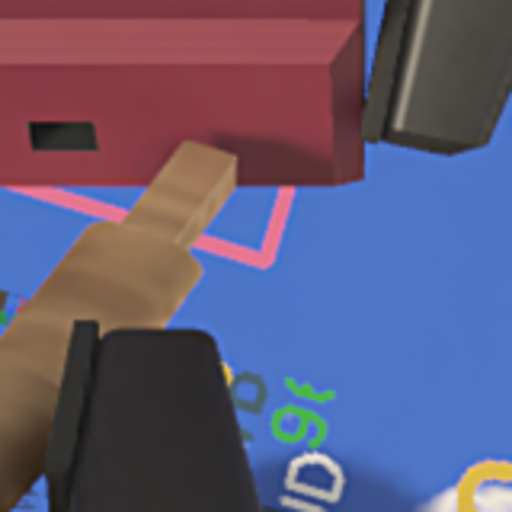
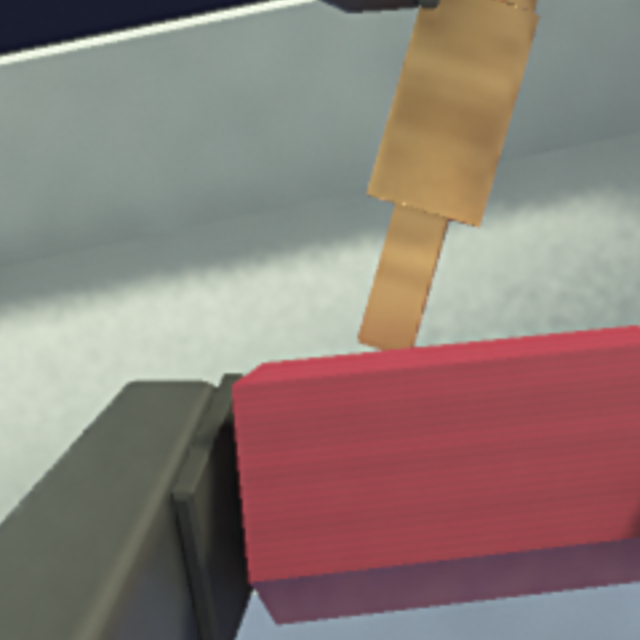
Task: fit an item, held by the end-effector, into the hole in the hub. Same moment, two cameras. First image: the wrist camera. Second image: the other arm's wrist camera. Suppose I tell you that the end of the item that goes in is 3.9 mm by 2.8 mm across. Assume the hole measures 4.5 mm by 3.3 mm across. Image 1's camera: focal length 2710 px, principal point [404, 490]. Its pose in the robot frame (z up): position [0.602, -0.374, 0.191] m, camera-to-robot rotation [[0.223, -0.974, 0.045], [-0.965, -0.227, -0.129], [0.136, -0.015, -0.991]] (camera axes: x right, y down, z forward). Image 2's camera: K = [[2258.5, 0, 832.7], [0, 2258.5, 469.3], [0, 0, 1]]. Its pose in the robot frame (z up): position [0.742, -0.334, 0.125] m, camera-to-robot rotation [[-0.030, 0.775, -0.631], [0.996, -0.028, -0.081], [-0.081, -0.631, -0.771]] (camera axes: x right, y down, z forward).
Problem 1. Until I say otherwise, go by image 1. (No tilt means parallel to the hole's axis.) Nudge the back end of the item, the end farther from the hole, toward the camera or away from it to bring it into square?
Away from it

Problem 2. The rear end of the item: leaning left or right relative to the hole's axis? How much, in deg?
left, 24 deg

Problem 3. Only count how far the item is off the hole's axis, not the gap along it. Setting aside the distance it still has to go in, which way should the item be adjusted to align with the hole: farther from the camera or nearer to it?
Farther

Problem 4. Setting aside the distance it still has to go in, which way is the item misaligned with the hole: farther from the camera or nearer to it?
Nearer

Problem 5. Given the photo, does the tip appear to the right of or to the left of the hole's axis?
right

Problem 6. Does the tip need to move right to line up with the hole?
no
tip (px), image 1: [212, 161]
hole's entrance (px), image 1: [63, 137]
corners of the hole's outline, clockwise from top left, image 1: [28, 122], [92, 123], [97, 151], [33, 151]
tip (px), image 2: [383, 350]
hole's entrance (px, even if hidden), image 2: [528, 367]
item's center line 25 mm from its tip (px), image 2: [475, 27]
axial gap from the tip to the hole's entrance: 2 mm
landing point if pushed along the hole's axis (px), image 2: [387, 380]
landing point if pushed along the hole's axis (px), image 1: [213, 134]

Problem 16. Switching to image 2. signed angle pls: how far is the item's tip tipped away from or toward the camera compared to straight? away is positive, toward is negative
+17°
